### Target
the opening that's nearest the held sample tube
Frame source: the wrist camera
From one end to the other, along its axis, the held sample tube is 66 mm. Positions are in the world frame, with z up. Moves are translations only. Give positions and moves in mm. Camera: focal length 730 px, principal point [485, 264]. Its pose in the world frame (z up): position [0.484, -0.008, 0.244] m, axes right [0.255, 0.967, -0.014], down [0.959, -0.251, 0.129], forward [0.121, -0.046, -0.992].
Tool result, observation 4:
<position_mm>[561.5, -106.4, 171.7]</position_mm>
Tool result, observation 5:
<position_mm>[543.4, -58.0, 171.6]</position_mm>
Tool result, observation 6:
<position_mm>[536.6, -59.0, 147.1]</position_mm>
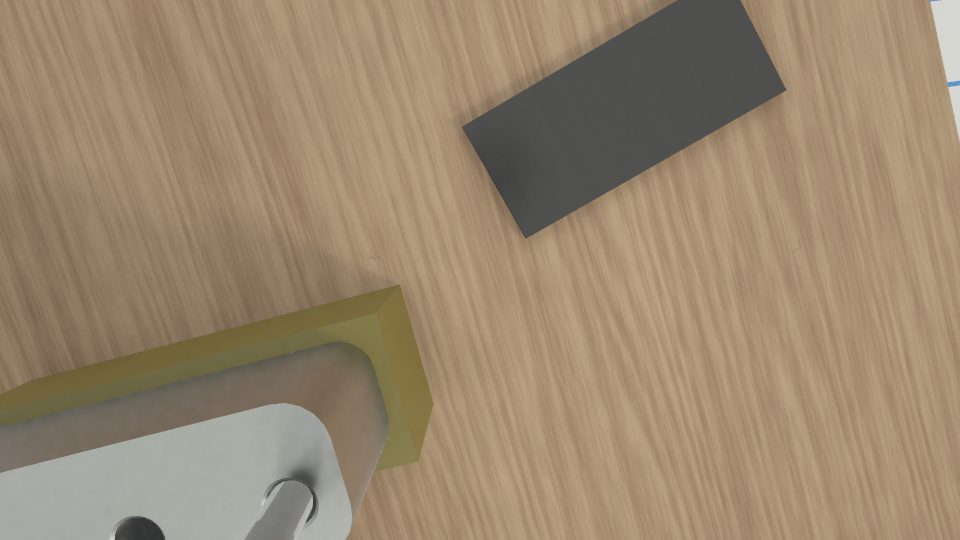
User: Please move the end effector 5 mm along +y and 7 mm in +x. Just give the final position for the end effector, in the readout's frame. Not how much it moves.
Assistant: [543.6, -54.0, 147.1]
